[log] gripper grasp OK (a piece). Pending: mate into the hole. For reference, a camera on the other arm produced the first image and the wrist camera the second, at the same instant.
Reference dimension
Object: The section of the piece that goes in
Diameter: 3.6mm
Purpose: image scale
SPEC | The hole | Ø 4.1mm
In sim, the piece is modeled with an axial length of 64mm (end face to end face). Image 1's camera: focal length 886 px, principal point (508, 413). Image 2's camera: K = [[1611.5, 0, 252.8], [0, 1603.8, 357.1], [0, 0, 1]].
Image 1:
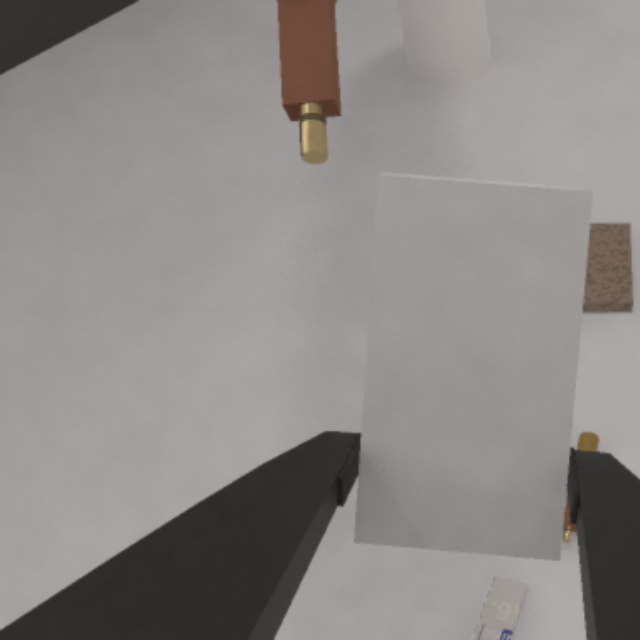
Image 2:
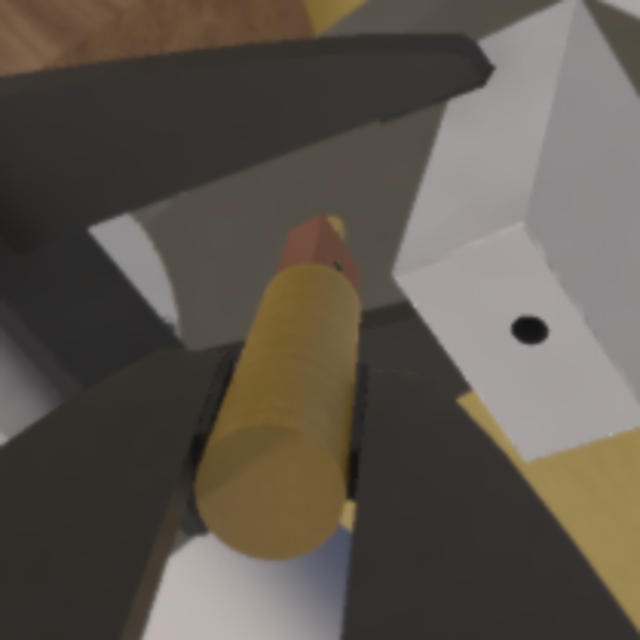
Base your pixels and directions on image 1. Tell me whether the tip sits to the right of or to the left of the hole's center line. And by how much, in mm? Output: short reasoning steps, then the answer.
Tip at (314, 157), hole at (474, 190)
Gap along the axis ≈ 0.7 mm
Pushed straight in, it lands at (314, 163)
Its miss has a component of 161.5 px left
Scale that way ≈ 7.16 px/mm
Offset = 161.5 / 7.16 = 22.6 mm
Answer: left, 22.6 mm

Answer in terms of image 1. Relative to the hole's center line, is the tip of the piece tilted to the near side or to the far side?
near side

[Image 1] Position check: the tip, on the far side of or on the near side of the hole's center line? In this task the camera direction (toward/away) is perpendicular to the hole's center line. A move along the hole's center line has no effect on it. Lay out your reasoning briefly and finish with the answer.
Image 1: tip at (314, 157), hole at (474, 190)
Image 2: tip at (328, 231), hole at (529, 330)
Let g be the gap along the axis, d the offset away from image 1's camera, and s the offset to the right in image 1
s ≈ -22.6 mm
In image 1 it looks 2.3 mm out along the axis: 0.99 g - 0.15 d - 0.01 s = 2.3
In image 2 it looks -22.8 mm across the axis (right is positive): 0.67 d + 0.74 s = -22.8
Solving: g = 0.7 mm, d = -9.1 mm
Answer: near side

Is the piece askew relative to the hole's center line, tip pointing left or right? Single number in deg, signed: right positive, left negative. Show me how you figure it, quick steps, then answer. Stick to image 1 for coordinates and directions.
Tip at (314, 157)
20 mm back along its center line: (307, 27)
If it were straight, that would be at (324, 3)
The difference has a component of 19.7 px left
At about 7.56 px/mm, that's 19.7 / 7.56 = 2.6 mm
Its rear end leans asin(2.6 / 20) = 7° that way, so its tip points right
Answer: 7
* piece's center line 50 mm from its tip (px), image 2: (287, 413)
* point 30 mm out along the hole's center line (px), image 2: (488, 524)
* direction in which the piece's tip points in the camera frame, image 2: [0.11, -0.36, 0.93]
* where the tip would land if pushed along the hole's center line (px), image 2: (329, 227)

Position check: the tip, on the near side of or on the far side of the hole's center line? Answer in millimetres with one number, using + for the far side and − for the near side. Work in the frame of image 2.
-5.8

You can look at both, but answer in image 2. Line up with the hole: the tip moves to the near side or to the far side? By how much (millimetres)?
far side, 5.8 mm
